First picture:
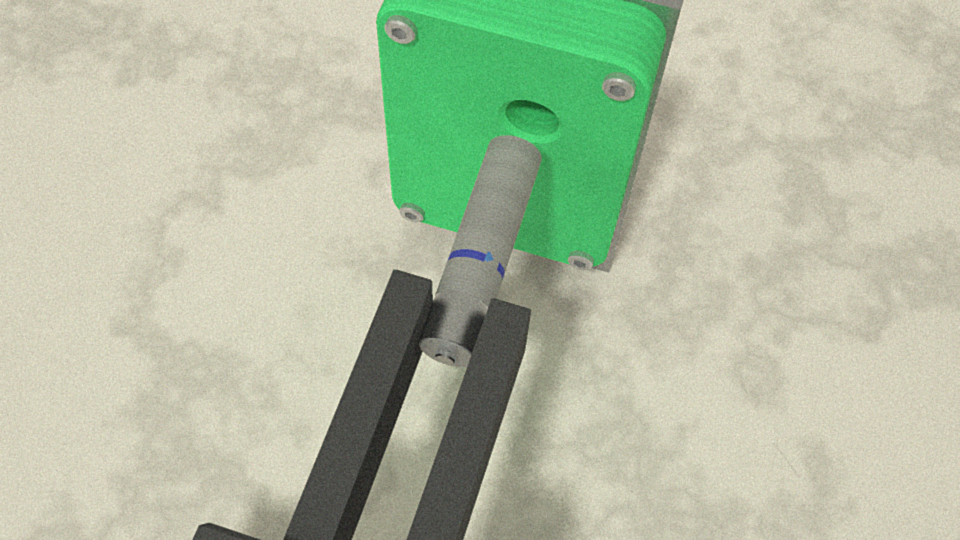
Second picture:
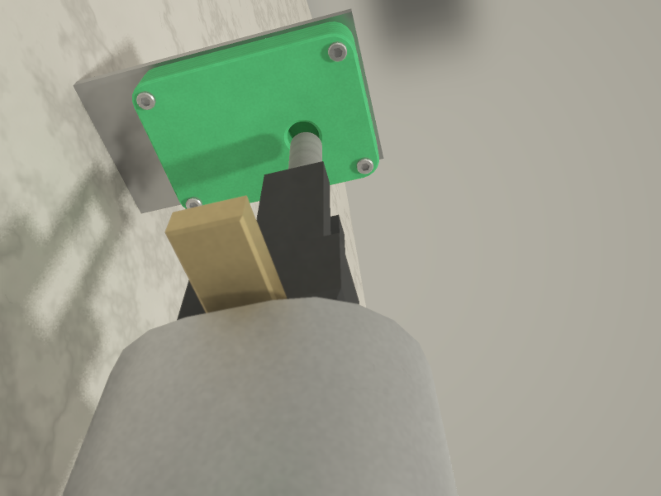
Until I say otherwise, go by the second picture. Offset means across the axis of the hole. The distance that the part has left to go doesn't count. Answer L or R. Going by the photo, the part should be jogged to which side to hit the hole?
L
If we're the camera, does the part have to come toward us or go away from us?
away from us
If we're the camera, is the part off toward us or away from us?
toward us
